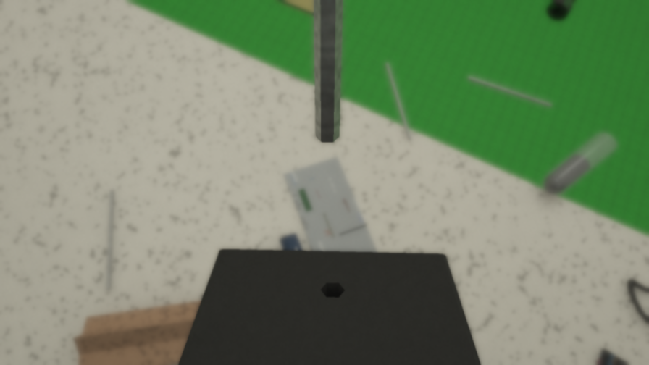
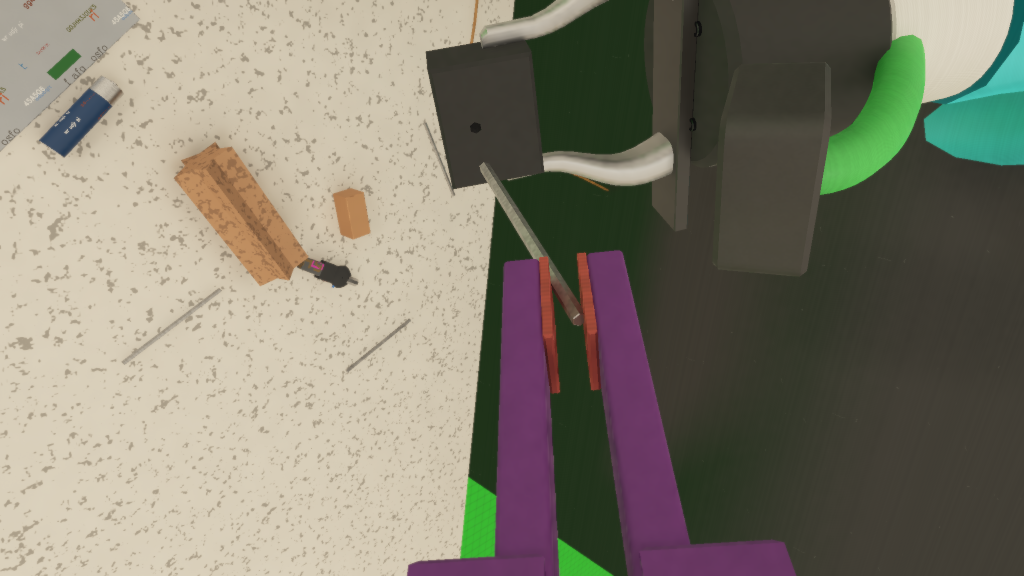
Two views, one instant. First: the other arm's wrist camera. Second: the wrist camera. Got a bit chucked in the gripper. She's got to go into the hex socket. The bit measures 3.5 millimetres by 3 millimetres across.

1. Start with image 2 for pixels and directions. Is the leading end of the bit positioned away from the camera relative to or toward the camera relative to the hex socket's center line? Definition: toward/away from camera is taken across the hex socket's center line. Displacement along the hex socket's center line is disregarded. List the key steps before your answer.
Image 2: tip at (484, 166), hex socket at (475, 127)
Image 1: tip at (327, 137), hex socket at (332, 289)
Let g be the gap along the axis, d the offset away from image 2's camera, and s the offset to the right in image 2
s ≈ -0.1 mm
In image 2 it looks 11.8 mm out along the axis: 0.39 g + 0.92 d = 11.8
In image 1 it looks 20.5 mm out along the axis: 0.74 g - 0.04 d - 0.67 s = 20.5
Solving: g = 27.7 mm, d = 1.1 mm
Answer: Away
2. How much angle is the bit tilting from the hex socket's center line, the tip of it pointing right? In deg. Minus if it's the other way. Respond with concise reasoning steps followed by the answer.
Tip at (484, 166)
50 mm back along its center line: (537, 251)
If it were straight, that would be at (506, 258)
The difference has a component of 32.2 px right
At about 4.17 px/mm, that's 32.2 / 4.17 = 7.7 mm
Its tail end leans asin(7.7 / 50) = 9° that way, so its tip points left
Answer: -9
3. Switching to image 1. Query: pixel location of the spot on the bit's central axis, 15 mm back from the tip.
(328, 31)
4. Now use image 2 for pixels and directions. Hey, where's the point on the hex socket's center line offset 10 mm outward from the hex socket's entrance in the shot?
(478, 139)
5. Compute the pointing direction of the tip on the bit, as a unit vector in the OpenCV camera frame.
[-0.29, -0.56, 0.78]
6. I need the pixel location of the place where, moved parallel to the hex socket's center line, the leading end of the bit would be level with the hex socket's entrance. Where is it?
(476, 131)
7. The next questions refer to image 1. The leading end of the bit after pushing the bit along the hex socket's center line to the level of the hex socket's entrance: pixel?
(325, 289)
